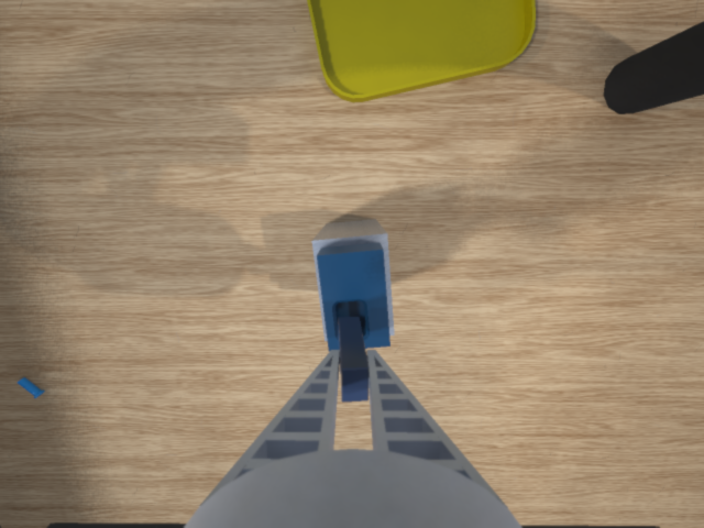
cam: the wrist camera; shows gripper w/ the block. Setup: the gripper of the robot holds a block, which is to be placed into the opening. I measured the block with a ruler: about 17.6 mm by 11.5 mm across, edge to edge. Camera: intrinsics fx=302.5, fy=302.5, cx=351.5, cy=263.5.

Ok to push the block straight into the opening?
Not yet. Tilt the block's rear end 5° left and 6° to the near side, pivoting on its tip. Roll it 6° counterclockwise, as seen from its rear end. Then slide it straight in.

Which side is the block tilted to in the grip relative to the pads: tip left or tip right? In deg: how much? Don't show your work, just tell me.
Left, 5°
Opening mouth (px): (351, 321)
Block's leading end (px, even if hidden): (348, 330)
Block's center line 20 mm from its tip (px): (351, 352)
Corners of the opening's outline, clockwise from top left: (334, 303), (363, 301), (367, 337), (338, 340)
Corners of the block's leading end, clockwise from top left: (339, 317), (358, 317), (357, 342), (339, 343)
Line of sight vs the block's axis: 32°
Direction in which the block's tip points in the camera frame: [-0.08, -0.34, 0.94]
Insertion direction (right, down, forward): [0.01, -0.23, 0.97]
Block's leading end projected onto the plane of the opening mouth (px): (348, 322)
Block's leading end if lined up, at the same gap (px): (350, 328)
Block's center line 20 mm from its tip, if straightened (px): (347, 348)
